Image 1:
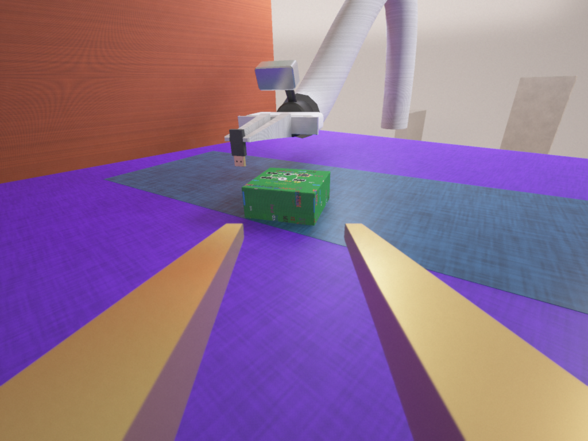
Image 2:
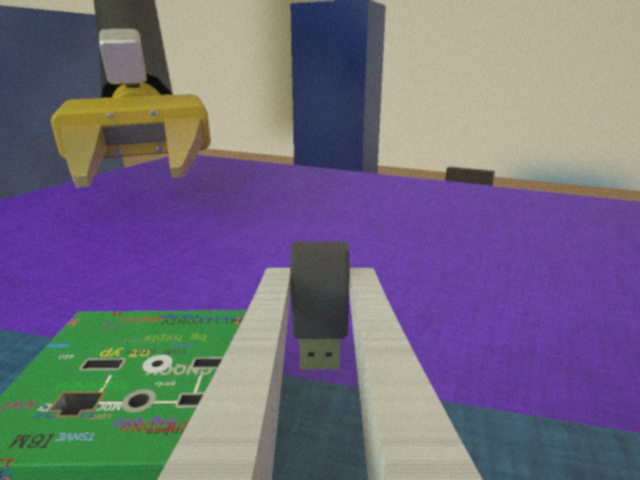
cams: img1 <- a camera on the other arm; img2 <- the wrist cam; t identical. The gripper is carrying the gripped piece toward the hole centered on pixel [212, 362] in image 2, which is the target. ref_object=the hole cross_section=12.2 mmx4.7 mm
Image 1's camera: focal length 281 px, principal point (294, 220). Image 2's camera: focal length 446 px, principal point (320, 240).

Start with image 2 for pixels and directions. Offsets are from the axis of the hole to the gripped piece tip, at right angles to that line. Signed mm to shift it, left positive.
34.3 mm

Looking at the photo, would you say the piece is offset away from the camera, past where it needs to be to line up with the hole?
No

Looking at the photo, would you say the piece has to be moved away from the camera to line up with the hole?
Yes

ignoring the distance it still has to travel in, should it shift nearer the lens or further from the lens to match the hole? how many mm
further from the lens, 16.5 mm
